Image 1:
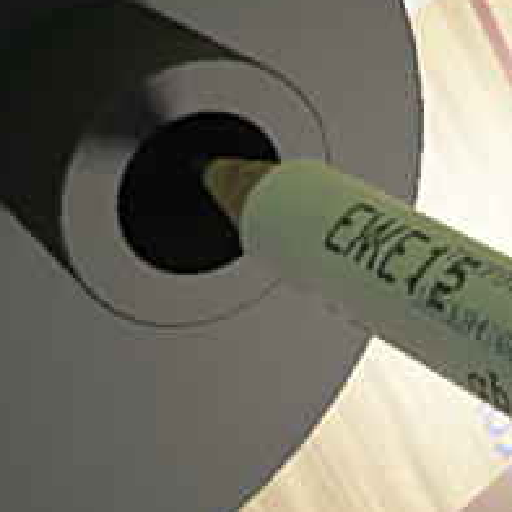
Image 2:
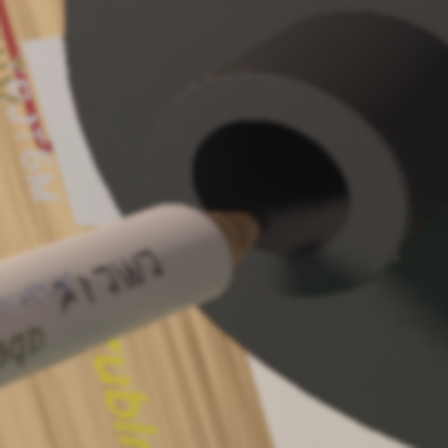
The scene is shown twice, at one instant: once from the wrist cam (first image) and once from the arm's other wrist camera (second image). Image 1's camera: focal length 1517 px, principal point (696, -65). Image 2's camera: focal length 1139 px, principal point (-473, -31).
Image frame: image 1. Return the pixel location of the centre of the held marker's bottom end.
(196, 162)
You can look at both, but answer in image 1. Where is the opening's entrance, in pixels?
(202, 193)
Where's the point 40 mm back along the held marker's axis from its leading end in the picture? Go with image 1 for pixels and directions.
(437, 294)
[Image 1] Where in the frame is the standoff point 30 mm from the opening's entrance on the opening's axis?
(324, 282)
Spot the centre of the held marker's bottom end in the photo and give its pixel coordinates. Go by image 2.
(265, 221)
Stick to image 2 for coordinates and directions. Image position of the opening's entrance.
(267, 186)
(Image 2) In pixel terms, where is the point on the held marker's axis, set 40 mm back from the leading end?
(62, 298)
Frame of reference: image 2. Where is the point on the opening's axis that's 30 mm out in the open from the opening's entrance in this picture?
(161, 274)
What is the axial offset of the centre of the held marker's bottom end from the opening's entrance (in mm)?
1 mm
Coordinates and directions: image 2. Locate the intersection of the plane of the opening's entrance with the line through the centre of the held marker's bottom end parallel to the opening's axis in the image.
(269, 217)
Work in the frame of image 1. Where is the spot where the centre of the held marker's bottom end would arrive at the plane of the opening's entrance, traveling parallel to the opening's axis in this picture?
(191, 158)
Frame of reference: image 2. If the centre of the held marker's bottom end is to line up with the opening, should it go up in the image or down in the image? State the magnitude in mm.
up, 4 mm
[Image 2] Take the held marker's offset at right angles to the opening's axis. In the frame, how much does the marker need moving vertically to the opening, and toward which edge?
4 mm, toward the top edge
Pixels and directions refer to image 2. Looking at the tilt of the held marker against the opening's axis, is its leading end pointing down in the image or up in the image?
down
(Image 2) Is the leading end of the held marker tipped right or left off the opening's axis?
right
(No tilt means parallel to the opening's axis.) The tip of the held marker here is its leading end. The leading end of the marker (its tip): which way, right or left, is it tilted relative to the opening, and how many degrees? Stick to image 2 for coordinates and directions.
Right, 9°
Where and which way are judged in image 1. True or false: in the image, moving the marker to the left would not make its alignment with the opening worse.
False
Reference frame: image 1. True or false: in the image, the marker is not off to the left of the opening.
False
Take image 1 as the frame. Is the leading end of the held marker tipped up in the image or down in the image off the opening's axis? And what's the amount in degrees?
up, 4°
